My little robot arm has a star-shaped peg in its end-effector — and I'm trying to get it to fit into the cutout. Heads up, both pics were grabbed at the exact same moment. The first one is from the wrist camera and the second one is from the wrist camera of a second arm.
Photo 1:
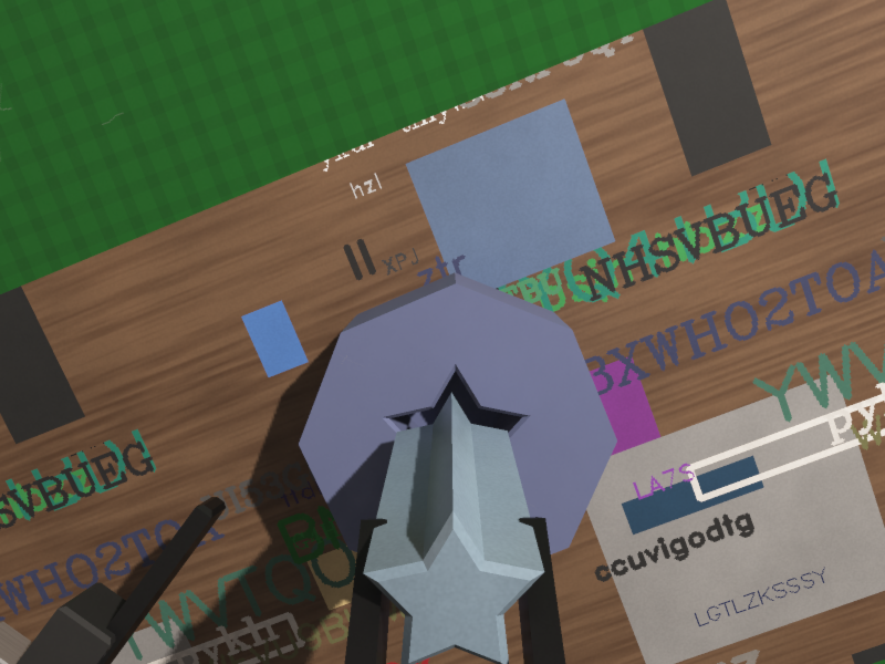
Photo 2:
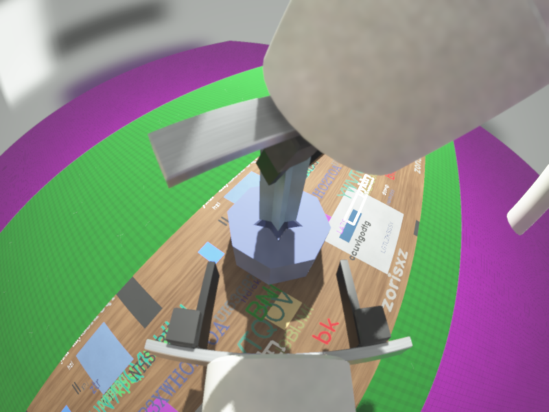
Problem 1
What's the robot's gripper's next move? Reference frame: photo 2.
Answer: It's lined up and straight, so push it straight in.
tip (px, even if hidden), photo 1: (452, 447)
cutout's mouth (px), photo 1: (456, 439)
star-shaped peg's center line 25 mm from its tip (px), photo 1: (452, 485)
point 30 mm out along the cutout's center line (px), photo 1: (457, 483)
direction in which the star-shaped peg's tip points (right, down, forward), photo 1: [0.01, -0.17, 0.99]
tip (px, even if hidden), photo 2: (277, 215)
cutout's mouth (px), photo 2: (278, 219)
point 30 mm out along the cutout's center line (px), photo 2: (281, 192)
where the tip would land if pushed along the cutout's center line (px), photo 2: (277, 219)
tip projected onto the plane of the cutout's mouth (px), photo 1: (452, 440)

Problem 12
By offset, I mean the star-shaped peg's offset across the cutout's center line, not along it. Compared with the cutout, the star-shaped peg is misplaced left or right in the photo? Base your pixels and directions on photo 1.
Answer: Left

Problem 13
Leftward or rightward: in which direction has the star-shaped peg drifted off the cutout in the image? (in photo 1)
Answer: Leftward
